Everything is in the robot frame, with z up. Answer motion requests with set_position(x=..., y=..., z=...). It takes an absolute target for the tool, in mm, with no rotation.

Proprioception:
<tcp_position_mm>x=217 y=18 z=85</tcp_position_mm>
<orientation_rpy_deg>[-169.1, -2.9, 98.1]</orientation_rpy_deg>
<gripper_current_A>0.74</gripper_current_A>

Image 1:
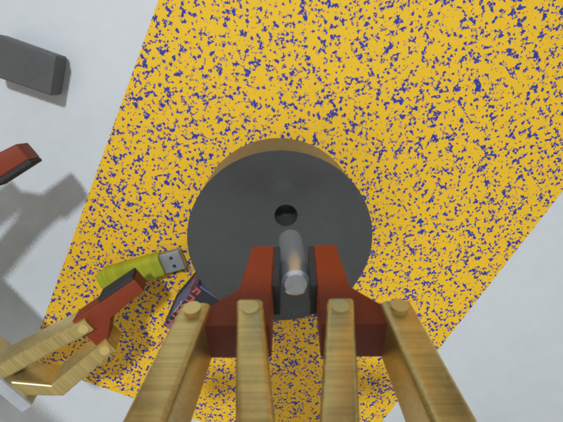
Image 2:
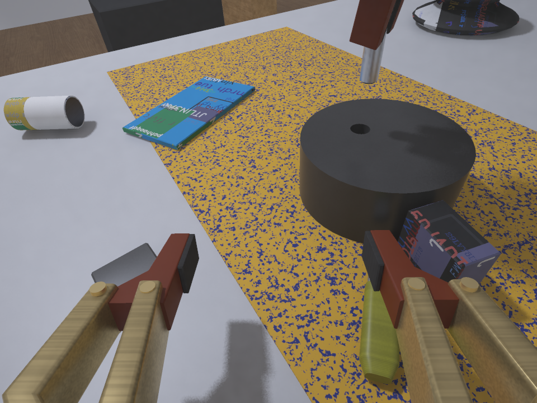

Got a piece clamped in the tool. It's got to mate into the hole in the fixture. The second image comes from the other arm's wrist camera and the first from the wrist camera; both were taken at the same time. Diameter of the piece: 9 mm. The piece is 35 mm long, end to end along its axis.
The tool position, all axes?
x=217 y=18 z=85
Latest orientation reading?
[-169.1, -2.9, 98.1]
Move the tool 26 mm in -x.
set_position(x=191, y=18, z=85)
